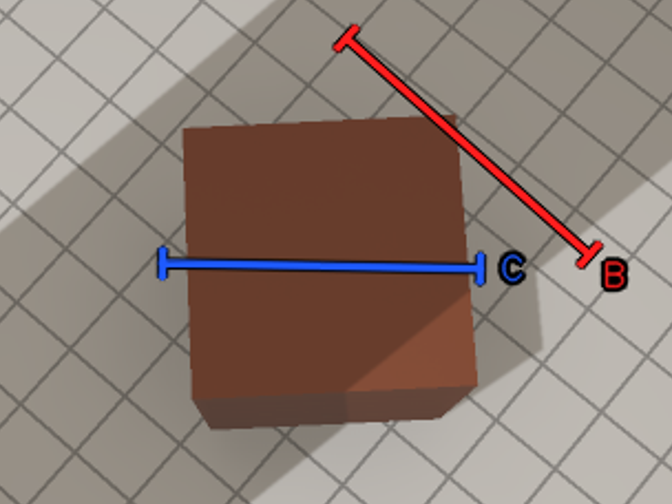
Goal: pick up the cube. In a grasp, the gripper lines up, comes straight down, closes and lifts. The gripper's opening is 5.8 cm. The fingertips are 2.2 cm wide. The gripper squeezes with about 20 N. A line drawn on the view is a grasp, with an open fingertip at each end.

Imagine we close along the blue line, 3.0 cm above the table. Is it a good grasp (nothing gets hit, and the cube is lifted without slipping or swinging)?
Yes.
